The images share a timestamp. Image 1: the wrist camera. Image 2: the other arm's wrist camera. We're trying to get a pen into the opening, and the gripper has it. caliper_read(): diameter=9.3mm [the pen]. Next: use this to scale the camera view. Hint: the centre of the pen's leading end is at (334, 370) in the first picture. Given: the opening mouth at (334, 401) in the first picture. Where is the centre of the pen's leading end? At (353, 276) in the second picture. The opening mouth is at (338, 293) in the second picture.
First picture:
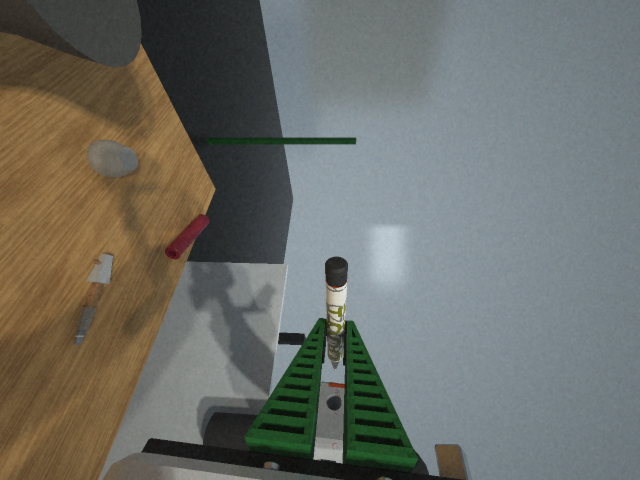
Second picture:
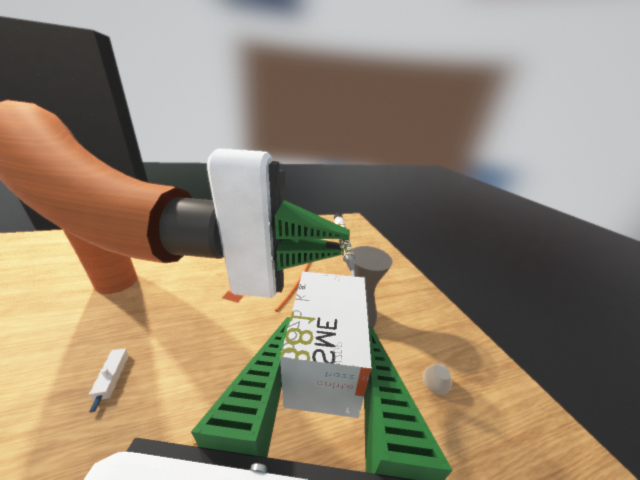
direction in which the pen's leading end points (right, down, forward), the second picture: [0.05, 0.50, -0.87]
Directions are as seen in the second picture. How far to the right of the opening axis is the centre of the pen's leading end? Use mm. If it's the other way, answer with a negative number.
9.9
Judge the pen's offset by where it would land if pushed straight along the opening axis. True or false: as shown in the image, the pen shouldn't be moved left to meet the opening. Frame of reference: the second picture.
False
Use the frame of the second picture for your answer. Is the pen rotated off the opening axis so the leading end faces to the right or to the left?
right
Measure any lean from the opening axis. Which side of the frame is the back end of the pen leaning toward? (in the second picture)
Left
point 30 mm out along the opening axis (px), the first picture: (335, 376)
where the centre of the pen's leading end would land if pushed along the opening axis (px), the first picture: (333, 386)
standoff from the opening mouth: 19.8 mm
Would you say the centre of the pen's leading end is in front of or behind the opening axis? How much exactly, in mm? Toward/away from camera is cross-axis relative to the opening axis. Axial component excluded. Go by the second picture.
1.4 mm behind
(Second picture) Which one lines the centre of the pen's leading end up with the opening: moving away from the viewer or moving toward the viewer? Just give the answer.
toward
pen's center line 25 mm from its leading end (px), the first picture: (335, 352)
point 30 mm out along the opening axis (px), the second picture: (340, 265)
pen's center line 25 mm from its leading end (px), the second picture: (348, 256)
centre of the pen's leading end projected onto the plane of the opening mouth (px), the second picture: (354, 296)
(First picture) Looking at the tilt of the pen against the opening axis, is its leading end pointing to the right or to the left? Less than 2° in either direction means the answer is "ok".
ok
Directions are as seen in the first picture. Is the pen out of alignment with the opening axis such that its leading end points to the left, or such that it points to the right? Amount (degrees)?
1° right
